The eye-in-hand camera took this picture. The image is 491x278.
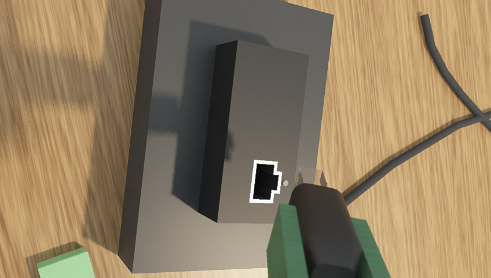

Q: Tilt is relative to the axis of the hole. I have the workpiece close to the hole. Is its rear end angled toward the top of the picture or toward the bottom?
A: Bottom
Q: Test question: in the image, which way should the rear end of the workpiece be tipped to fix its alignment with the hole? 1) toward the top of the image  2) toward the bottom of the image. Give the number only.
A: 1
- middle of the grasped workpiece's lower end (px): (305, 185)
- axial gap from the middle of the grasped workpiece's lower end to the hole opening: 24.9 mm
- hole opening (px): (263, 181)
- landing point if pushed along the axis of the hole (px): (262, 173)
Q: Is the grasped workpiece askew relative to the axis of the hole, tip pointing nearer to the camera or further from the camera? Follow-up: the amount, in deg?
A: further, 22°
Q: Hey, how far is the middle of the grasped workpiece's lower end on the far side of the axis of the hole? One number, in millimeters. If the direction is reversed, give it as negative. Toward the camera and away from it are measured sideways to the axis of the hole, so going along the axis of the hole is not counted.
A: -1.3
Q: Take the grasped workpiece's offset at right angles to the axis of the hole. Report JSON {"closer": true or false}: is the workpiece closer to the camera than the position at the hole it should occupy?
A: {"closer": true}
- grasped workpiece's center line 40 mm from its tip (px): (326, 274)
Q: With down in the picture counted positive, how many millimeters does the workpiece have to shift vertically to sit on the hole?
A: 2.4 mm
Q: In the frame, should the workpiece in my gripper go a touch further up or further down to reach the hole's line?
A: down
